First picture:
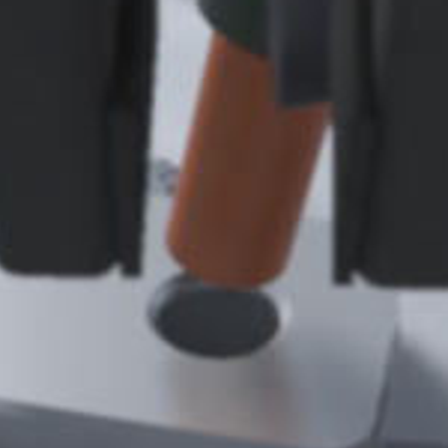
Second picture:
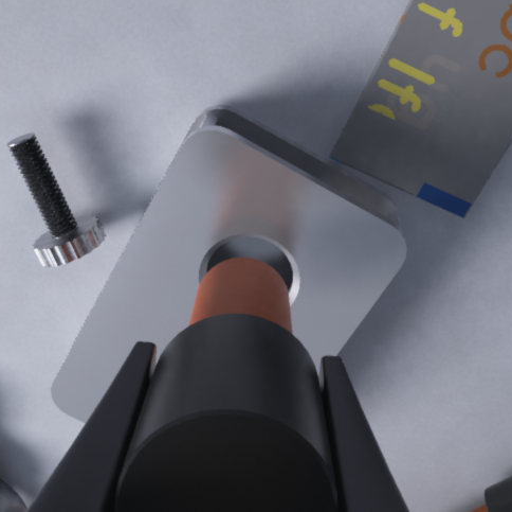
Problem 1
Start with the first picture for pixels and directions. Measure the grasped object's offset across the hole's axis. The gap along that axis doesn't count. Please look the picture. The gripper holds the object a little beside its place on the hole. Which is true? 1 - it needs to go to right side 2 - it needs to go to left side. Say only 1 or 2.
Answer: 2

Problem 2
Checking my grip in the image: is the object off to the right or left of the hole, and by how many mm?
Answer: Right, 1 mm

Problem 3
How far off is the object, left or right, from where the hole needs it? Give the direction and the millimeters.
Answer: 1 mm right

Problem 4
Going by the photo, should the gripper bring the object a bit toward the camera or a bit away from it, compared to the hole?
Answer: A bit toward the camera, 1 mm.

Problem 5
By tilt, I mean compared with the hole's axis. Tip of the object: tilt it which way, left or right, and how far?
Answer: 11° to the right

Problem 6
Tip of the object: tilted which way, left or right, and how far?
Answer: 11° to the left
